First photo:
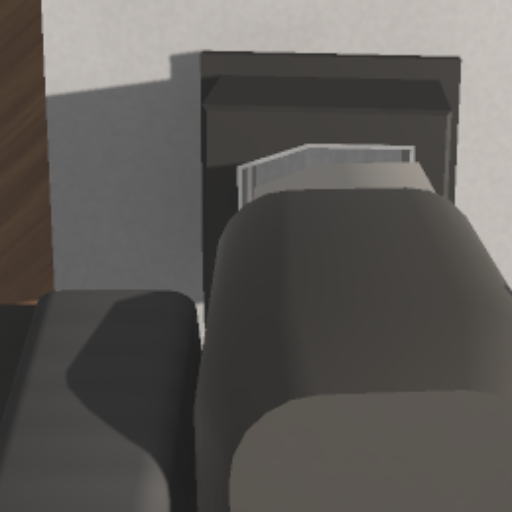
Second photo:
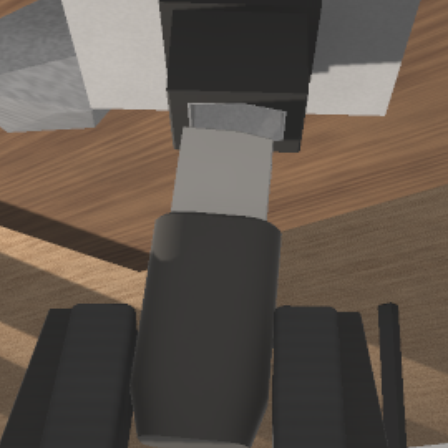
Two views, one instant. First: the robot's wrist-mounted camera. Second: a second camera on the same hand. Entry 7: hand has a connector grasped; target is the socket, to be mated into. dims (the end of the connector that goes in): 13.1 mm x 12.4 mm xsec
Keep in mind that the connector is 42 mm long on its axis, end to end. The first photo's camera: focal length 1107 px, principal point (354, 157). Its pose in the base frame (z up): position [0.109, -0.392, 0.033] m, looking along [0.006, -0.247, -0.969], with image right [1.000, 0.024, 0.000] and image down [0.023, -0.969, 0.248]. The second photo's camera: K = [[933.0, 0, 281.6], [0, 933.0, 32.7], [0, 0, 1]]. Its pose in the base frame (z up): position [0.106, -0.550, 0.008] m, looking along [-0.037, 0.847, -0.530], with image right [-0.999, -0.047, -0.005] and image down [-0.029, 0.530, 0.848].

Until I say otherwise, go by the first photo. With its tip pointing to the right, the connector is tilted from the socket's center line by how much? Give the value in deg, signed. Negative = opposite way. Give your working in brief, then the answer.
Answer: Tip at (336, 237)
30 mm back along its center line: (368, 401)
If it were straight, that would be at (328, 411)
The difference has a component of 39.6 px to the right
At about 18.27 px/mm, that's 39.6 / 18.27 = 2.2 mm
Its rear end leans asin(2.2 / 30) = 4° that way, so its tip points to the left
So: -4
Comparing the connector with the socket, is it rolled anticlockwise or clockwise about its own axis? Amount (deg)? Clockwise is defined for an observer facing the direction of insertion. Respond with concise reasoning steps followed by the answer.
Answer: Across its tip, its midline runs from (255, 239) to (417, 235)
Matched to the socket, that would run from (255, 237) to (417, 237)
So it's rolled about 1° anticlockwise
So: 1 deg anticlockwise
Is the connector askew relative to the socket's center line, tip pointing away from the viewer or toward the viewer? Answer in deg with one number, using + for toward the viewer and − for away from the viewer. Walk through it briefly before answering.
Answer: Tip at (336, 237)
30 mm back along its center line: (368, 401)
If it were straight, that would be at (328, 411)
The difference has a component of 11.2 px toward the viewer
At about 16.7 px/mm, that's 11.2 / 16.7 = 0.7 mm
Its rear end leans asin(0.7 / 30) = 1° that way, so its tip points away from the viewer
So: -1
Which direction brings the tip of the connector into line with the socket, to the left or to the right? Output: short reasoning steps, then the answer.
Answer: Tip at (336, 237), socket at (324, 223)
Gap along the axis ≈ 3.7 mm
Pushed straight in, it lands at (337, 223)
Its miss has a component of 12.5 px to the right
Scale that way ≈ 11.88 px/mm
Offset = 12.5 / 11.88 = 1.1 mm
So: Left
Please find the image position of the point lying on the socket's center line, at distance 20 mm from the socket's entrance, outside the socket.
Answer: (317, 315)
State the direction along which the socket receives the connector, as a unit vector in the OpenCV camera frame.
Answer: [0.00, -0.25, 0.97]
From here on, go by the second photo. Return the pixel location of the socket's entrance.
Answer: (237, 124)
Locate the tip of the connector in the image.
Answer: (229, 146)
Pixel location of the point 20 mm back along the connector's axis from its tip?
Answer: (213, 277)
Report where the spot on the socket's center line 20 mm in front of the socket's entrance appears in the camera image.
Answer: (232, 251)
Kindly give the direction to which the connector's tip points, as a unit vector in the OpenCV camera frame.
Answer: [0.08, -0.85, 0.52]
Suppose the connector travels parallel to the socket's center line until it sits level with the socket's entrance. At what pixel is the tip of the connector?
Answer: (230, 124)
